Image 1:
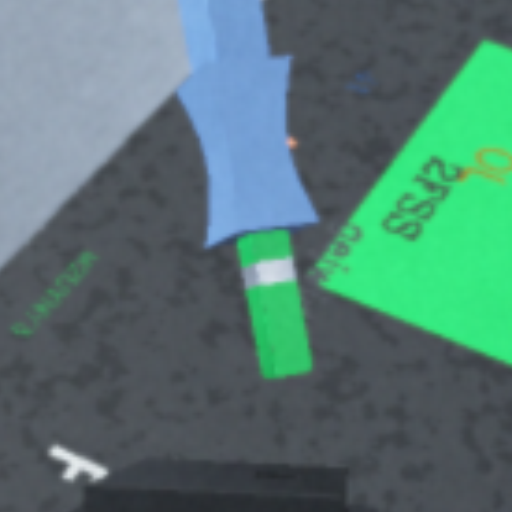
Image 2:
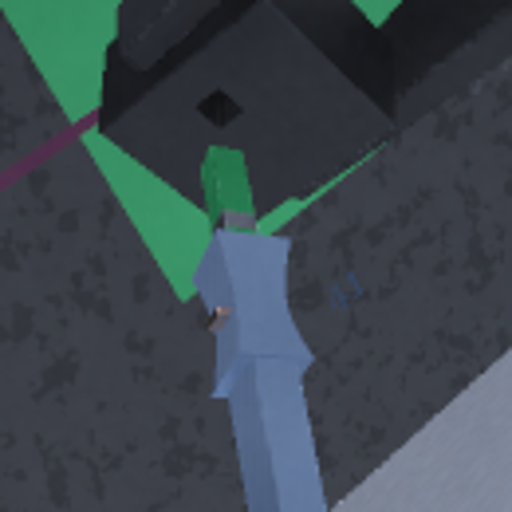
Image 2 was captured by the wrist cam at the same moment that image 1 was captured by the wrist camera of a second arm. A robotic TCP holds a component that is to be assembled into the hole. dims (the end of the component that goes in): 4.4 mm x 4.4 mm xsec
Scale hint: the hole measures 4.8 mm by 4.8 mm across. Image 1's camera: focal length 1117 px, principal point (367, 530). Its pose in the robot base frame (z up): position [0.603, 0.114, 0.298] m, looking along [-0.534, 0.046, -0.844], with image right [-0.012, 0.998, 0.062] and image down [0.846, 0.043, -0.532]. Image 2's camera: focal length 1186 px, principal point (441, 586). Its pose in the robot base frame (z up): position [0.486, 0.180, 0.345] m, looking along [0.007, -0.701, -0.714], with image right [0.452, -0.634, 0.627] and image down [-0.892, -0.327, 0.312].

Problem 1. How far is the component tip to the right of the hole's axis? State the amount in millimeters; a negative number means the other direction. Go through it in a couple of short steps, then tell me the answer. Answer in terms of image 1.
Leading end at (288, 375), hole at (276, 475)
Gap along the axis ≈ 11.3 mm
Pushed straight in, it lands at (284, 477)
Its miss has a component of 7.8 px right
Scale that way ≈ 8.96 px/mm
Offset = 7.8 / 8.96 = 0.9 mm
So: 0.9
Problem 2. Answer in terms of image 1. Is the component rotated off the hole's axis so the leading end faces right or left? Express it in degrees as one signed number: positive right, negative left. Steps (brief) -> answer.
Leading end at (288, 375)
30 mm back along its center line: (235, 92)
If it were straight, that would be at (298, 89)
The difference has a component of 63.5 px left
At about 9.52 px/mm, that's 63.5 / 9.52 = 6.7 mm
Its rear end leans asin(6.7 / 30) = 13° that way, so its leading end points right
So: 13
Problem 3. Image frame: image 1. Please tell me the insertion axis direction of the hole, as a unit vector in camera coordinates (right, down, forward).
[-0.05, 0.99, 0.14]
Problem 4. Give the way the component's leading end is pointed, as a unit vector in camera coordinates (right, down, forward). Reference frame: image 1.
[0.17, 0.97, 0.16]
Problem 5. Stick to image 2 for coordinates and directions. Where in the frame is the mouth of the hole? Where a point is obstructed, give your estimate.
(219, 109)
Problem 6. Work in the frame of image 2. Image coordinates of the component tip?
(220, 158)
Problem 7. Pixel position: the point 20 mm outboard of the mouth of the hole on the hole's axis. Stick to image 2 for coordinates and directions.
(215, 219)
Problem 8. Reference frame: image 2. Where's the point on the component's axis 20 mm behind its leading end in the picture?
(246, 292)
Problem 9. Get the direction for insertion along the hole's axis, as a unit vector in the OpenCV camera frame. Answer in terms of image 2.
[-0.06, -0.88, 0.47]
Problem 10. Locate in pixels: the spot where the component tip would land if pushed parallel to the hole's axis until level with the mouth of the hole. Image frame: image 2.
(222, 97)
